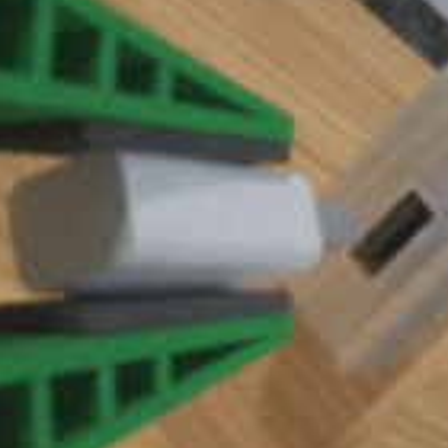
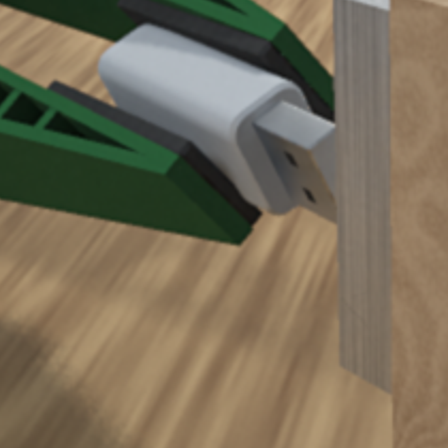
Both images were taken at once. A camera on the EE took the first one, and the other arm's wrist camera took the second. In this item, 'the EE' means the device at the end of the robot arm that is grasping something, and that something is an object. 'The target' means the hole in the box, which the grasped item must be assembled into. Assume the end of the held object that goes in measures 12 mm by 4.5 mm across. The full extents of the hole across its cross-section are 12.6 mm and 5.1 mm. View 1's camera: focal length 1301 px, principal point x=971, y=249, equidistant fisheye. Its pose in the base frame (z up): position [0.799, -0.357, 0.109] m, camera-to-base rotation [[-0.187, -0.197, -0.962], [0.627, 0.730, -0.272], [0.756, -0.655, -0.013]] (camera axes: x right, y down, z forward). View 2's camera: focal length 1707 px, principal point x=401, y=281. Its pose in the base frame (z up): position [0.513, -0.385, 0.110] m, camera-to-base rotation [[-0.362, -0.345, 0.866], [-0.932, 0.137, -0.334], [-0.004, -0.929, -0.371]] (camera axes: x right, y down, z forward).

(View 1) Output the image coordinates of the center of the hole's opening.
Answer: x=390, y=235
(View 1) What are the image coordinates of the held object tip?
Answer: x=315, y=237
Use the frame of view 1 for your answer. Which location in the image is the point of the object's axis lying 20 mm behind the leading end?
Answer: x=224, y=231
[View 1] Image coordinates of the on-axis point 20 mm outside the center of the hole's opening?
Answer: x=314, y=236
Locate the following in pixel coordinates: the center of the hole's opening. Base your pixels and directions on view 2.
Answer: x=388, y=181
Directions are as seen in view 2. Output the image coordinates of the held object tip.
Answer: x=343, y=179
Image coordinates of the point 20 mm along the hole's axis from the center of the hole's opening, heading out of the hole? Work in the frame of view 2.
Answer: x=280, y=137
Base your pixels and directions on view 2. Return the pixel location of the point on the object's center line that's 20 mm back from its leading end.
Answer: x=249, y=133
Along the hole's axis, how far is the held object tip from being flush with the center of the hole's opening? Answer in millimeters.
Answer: 11.8 mm
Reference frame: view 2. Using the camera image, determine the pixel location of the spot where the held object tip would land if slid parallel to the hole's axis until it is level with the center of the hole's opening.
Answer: x=409, y=207
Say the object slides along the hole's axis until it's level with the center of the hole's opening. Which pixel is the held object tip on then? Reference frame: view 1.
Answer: x=360, y=236
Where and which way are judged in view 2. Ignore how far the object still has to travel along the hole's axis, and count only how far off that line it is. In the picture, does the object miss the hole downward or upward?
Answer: It misses downward in the picture.
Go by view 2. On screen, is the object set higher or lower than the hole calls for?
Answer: lower
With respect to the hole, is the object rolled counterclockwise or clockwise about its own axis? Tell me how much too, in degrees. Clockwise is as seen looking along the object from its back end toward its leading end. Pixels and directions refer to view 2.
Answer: 26° clockwise
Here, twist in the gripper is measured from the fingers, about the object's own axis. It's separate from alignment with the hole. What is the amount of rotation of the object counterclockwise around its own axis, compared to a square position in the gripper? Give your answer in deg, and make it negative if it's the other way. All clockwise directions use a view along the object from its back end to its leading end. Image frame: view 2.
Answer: 15
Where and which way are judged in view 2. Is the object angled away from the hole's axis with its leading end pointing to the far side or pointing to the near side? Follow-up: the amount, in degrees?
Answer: 1° to the near side
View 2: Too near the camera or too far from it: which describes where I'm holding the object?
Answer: Too far from it.
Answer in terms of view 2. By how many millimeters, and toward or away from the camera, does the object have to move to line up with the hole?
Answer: 4.0 mm toward the camera.
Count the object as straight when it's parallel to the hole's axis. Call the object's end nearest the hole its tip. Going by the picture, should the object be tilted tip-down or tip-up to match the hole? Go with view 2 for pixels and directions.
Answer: tip-up
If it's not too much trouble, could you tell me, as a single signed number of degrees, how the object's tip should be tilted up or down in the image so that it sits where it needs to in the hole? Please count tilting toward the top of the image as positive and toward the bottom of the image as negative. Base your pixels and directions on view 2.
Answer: +2°
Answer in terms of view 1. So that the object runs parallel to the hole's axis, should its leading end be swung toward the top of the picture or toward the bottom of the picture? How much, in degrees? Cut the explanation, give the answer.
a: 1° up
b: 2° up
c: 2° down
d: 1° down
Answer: b
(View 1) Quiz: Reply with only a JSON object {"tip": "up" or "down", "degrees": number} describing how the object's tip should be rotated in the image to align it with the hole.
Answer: {"tip": "up", "degrees": 2}
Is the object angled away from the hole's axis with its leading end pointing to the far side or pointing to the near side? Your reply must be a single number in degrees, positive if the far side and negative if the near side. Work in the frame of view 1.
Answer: 0
